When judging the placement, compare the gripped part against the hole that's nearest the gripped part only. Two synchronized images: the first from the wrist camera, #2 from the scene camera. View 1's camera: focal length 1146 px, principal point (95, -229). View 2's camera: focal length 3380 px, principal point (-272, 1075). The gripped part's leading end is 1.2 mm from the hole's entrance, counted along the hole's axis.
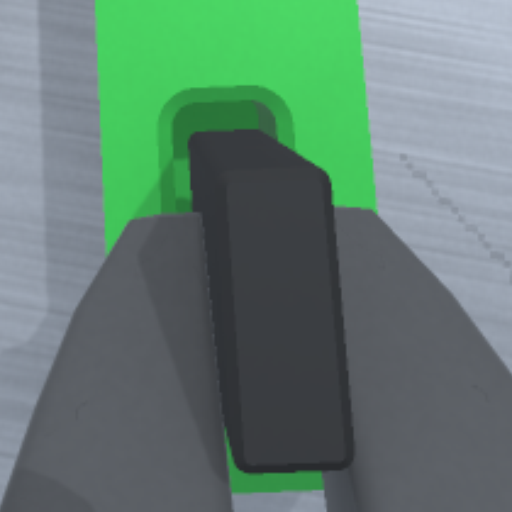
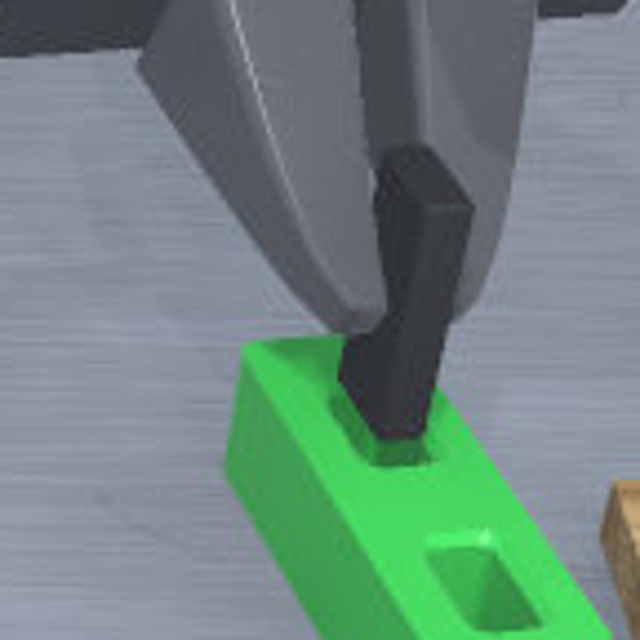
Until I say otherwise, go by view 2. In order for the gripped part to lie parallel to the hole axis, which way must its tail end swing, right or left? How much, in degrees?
Left, 1°
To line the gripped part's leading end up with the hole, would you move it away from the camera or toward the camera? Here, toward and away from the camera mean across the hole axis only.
Toward
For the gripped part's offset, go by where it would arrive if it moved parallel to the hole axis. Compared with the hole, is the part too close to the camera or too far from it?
Too far
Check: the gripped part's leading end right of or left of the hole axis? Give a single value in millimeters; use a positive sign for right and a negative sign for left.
-0.4
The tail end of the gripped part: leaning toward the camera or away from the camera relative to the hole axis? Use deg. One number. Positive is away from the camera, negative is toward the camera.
0
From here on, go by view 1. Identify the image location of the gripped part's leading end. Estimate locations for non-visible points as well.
(232, 227)
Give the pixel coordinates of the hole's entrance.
(231, 213)
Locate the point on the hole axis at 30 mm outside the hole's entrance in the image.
(273, 279)
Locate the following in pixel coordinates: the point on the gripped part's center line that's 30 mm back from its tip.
(272, 296)
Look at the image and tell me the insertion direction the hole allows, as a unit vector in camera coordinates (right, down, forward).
[0.02, 0.23, 0.97]
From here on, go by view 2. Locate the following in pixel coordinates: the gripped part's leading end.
(379, 410)
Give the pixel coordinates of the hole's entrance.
(380, 421)
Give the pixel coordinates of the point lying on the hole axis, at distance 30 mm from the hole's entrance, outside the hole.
(419, 228)
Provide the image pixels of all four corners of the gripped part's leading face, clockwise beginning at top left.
(339, 381), (379, 378), (419, 439), (379, 442)
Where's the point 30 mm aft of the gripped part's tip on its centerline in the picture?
(420, 216)
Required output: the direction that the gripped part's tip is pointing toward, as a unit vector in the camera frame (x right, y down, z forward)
[-0.05, 0.72, 0.69]
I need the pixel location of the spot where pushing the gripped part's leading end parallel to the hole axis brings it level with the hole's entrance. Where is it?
(377, 417)
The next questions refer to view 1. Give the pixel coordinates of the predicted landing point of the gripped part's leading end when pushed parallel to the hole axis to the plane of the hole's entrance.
(231, 225)
